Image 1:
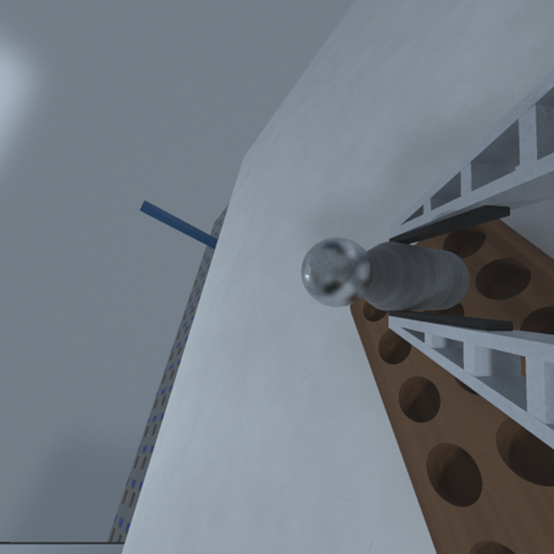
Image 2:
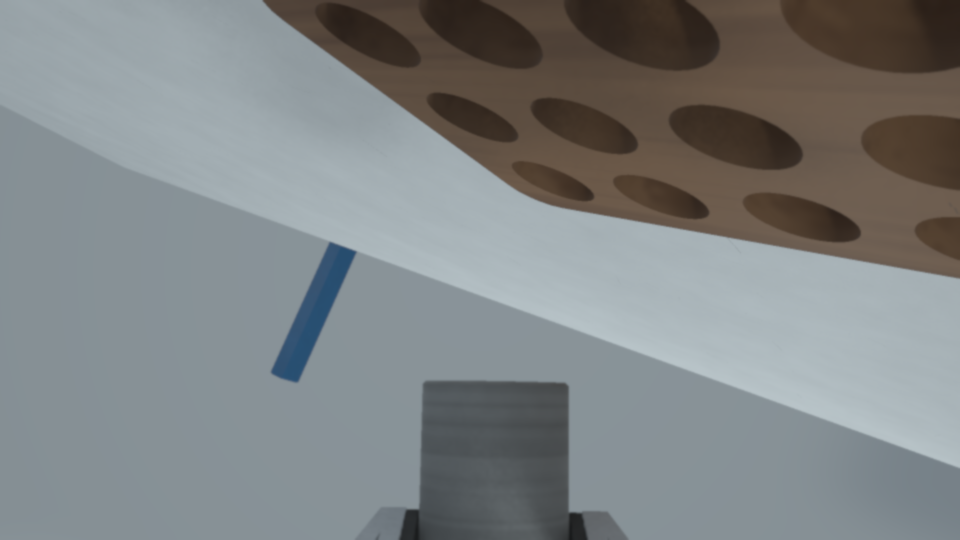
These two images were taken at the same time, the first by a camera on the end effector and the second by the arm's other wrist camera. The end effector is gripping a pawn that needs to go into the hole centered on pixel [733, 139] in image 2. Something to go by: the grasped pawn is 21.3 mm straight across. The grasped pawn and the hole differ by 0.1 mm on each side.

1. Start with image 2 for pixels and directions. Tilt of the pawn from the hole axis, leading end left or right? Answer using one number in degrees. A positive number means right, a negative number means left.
-22
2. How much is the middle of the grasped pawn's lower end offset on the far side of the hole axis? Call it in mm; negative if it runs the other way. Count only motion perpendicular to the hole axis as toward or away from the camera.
-7.1
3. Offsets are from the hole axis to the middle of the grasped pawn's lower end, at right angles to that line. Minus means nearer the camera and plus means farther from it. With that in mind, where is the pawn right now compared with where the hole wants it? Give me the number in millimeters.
-7.1 mm
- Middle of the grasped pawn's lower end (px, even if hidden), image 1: (438, 280)
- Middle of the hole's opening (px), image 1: (478, 369)
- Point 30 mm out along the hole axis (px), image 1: (441, 348)
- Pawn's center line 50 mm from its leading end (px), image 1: (330, 271)
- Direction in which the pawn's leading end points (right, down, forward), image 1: [0.87, 0.05, 0.50]
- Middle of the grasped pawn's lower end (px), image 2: (495, 381)
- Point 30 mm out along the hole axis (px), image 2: (665, 313)
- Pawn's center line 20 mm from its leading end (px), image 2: (493, 524)
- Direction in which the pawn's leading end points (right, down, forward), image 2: [0.02, -0.99, 0.15]
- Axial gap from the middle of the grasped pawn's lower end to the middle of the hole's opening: 49.8 mm
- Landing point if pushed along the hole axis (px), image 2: (620, 79)
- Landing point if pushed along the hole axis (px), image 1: (500, 327)
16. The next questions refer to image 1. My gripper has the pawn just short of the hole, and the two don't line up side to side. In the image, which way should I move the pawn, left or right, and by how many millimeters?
Left, 15.9 mm
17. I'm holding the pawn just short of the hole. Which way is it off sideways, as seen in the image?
Right.
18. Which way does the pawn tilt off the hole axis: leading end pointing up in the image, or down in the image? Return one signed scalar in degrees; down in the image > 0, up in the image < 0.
-18
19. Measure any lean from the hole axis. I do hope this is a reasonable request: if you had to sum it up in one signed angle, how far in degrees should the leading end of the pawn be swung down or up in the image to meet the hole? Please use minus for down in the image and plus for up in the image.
-18°
